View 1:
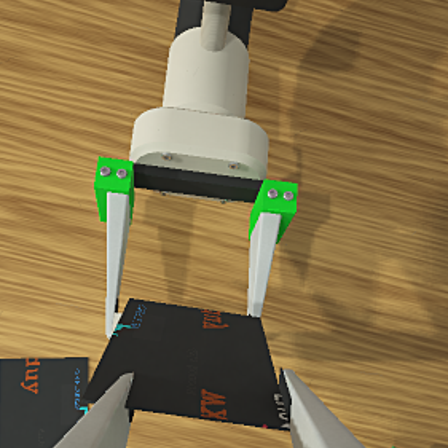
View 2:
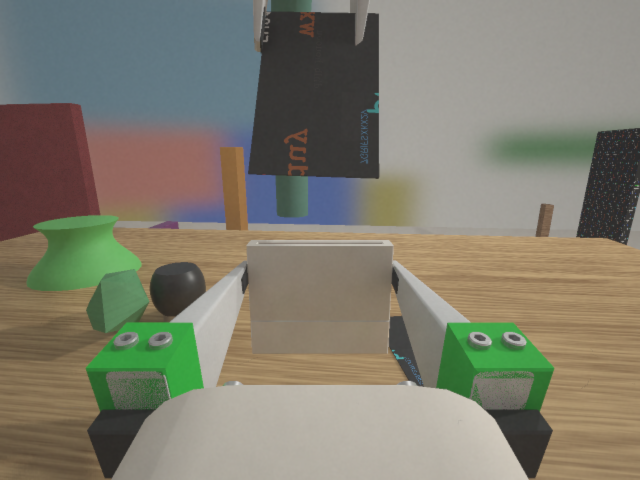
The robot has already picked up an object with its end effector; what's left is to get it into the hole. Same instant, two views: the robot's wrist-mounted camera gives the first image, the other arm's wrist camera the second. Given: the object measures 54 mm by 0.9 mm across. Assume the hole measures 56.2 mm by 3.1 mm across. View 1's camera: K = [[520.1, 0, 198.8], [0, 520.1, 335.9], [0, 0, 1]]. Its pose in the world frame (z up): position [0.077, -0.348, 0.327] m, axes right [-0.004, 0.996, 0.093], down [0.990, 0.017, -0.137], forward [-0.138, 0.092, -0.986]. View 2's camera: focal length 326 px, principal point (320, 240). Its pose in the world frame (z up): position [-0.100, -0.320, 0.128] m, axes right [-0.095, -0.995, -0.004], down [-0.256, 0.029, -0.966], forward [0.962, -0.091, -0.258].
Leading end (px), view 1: (195, 308)
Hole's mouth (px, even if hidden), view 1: (182, 332)
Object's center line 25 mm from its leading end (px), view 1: (193, 330)
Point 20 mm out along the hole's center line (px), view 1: (185, 327)
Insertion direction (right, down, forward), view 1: [-0.09, 0.11, 0.99]
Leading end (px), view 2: (313, 176)
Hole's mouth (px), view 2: (319, 242)
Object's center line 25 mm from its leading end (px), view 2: (316, 123)
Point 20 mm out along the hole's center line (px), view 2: (319, 198)
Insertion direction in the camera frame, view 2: [0.00, 0.97, 0.23]
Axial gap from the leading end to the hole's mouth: 29.8 mm
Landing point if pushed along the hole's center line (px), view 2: (313, 246)
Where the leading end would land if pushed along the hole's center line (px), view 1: (190, 319)

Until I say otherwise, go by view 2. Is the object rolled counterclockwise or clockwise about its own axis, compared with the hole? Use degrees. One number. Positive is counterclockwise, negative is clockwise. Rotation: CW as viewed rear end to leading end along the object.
-2

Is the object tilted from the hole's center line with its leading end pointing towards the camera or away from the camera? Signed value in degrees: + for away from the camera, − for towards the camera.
-29

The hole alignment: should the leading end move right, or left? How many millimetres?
2.9 mm right

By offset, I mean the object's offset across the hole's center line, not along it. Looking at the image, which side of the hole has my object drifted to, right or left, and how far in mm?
Left, 2.9 mm

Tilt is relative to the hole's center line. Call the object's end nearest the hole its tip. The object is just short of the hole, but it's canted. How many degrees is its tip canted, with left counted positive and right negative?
+3°

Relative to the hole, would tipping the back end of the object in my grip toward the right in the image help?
No

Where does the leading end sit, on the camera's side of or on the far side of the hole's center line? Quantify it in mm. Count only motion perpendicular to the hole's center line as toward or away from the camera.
6.7 mm to the camera's side

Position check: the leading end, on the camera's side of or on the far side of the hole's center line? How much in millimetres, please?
6.7 mm to the camera's side

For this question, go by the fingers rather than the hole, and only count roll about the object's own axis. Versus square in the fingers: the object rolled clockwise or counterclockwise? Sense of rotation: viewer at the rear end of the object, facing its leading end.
Clockwise

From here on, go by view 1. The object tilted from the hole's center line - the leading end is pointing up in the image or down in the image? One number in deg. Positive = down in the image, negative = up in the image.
-28

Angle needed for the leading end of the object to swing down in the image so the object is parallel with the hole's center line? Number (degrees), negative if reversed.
28

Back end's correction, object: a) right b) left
a
